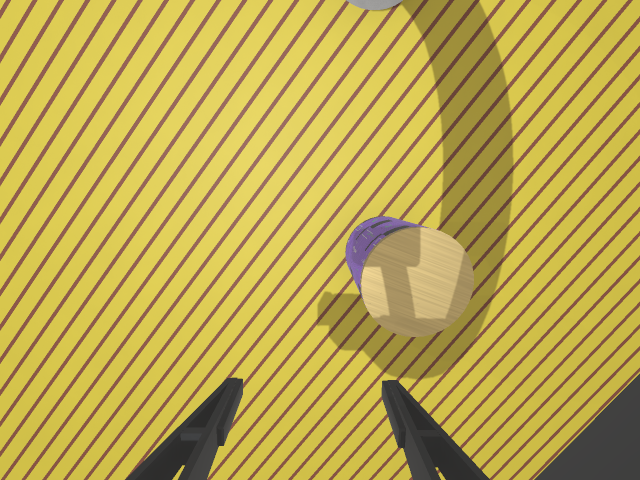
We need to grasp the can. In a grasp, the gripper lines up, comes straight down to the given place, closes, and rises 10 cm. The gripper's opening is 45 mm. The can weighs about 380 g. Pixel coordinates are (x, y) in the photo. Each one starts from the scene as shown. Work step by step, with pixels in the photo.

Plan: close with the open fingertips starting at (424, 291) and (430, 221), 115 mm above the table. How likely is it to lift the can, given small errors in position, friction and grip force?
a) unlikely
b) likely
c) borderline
Way in: clear.
Between the pads: nothing. They close 5 mm short of it.
Answer: a

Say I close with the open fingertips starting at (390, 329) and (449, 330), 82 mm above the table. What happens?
Way in: clear.
Between the pads: nothing. They close 4 mm to the side of it.
Answer: The fingers miss it, and close on air.
